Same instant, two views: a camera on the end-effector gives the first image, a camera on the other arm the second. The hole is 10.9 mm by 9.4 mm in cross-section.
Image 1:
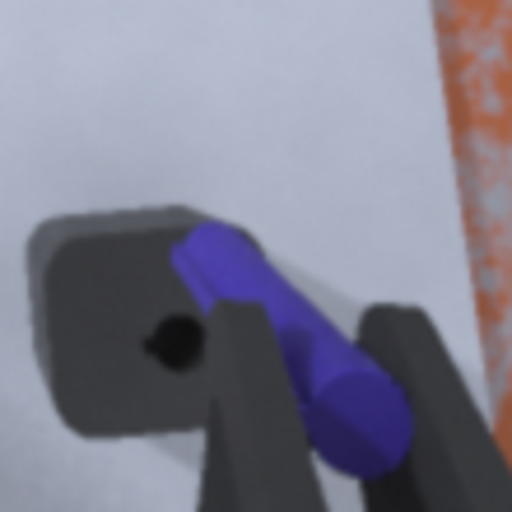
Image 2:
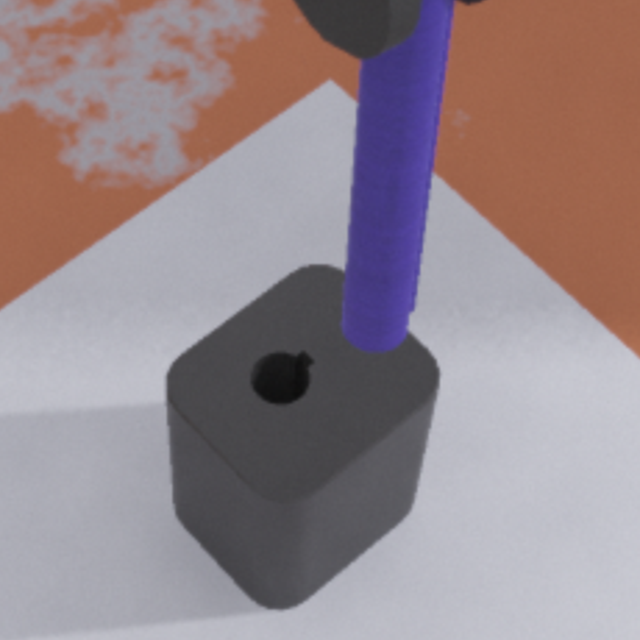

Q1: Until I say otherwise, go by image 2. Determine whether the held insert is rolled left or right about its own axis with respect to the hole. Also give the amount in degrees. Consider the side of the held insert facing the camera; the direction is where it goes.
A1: Left, 6.1°
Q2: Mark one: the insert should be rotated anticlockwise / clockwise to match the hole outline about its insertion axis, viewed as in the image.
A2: anticlockwise
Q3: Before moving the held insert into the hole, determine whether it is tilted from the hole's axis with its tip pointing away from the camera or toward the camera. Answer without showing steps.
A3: Toward
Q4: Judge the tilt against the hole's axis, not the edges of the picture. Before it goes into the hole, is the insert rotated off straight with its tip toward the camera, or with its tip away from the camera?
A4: It's rotated with its tip toward the camera.
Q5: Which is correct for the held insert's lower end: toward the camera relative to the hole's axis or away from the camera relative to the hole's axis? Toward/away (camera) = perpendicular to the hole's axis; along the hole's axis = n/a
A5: Toward
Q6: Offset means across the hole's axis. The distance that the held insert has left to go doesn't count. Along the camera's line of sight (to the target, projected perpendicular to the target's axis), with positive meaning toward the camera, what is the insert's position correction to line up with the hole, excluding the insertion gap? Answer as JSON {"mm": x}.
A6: {"mm": -12.3}
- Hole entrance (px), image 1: (180, 343)
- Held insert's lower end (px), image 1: (215, 254)
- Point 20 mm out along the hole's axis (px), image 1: (203, 365)
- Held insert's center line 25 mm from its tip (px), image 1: (247, 292)
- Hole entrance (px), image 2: (280, 378)
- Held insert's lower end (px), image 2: (374, 326)
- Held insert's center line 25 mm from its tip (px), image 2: (386, 207)
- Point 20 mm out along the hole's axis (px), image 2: (283, 313)
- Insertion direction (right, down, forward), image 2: [-0.02, 0.48, 0.87]
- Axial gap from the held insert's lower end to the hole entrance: 39.6 mm
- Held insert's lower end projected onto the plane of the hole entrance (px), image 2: (356, 455)
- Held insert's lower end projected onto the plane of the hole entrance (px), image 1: (168, 230)
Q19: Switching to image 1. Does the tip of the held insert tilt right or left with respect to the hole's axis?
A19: Right
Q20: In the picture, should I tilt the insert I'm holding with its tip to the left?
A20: Yes
